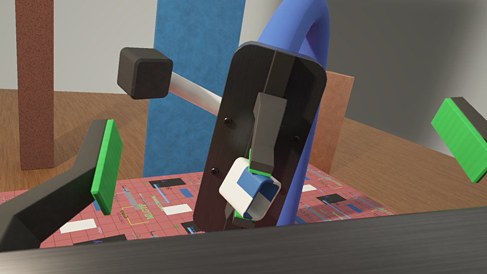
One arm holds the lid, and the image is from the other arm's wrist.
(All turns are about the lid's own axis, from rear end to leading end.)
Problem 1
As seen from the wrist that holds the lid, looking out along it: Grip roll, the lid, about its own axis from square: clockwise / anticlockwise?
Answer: Anticlockwise
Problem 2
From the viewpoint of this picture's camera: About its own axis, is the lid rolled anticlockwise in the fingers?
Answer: No
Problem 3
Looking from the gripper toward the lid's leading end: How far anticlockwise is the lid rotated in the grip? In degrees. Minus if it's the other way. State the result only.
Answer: 18
